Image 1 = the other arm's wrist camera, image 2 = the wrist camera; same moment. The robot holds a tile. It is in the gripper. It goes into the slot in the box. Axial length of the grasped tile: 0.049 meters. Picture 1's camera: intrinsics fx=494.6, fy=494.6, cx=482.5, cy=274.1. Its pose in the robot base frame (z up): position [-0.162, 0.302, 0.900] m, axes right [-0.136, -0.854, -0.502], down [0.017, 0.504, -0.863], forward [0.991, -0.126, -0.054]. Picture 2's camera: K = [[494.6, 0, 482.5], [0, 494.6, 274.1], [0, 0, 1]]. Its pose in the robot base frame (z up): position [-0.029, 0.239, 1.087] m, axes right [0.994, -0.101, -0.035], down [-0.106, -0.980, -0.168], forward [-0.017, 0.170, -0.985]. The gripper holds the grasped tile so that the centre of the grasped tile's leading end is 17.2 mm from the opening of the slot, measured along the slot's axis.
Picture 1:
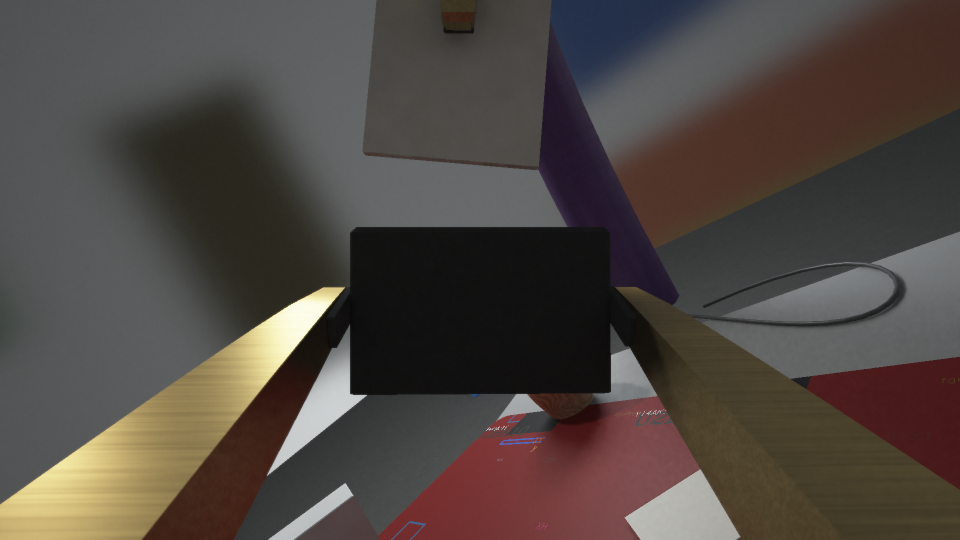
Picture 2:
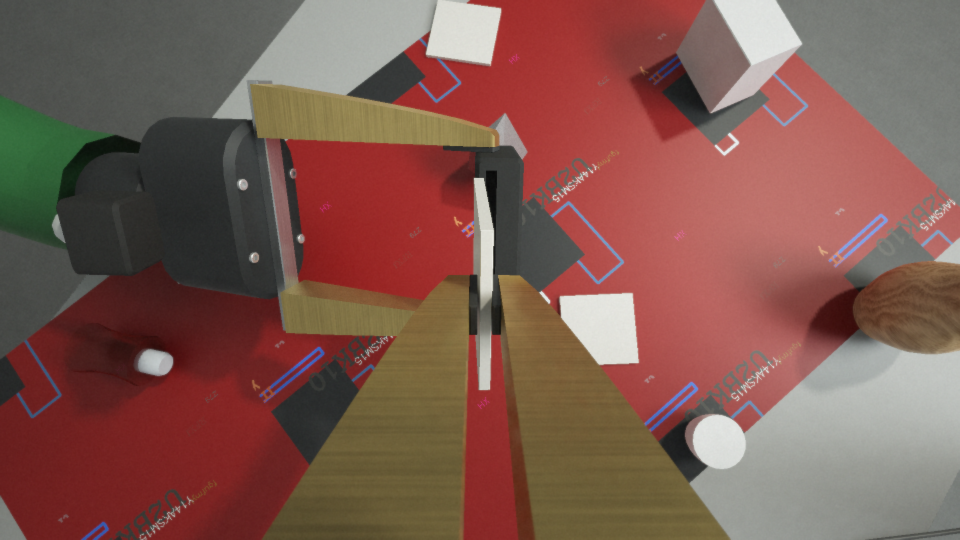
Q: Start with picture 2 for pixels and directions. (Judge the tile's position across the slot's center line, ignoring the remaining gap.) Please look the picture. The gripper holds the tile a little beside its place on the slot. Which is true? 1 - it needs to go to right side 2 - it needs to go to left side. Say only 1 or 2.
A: 1

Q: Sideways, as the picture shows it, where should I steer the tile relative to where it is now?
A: Further right

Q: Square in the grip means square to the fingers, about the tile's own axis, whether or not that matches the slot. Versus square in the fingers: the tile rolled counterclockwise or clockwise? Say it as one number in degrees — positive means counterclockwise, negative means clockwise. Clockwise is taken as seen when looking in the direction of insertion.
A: 0

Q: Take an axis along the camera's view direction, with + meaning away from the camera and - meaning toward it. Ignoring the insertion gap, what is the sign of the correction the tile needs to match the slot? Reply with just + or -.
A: +

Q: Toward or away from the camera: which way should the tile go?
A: Away from the camera

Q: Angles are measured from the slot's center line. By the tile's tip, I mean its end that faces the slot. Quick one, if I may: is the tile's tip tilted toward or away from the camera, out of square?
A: Toward

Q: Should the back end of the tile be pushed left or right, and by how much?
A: Left, 2°
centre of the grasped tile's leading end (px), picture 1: (451, 161)
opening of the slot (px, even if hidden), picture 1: (455, 228)
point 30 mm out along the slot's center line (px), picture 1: (455, 118)
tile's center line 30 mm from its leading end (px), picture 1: (460, 50)
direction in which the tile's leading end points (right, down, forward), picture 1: [-0.08, 1.00, -0.05]
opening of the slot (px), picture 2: (490, 233)
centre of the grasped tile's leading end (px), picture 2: (478, 244)
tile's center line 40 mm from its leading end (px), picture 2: (483, 300)
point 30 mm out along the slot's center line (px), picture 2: (493, 259)
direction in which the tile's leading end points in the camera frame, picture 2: [-0.05, -0.43, 0.90]
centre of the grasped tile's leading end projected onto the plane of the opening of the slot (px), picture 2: (478, 231)
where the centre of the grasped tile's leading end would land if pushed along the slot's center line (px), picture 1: (451, 226)

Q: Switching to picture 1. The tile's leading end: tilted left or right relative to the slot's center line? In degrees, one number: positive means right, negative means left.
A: -5

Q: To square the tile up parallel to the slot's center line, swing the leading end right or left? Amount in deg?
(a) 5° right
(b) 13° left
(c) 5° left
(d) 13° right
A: a
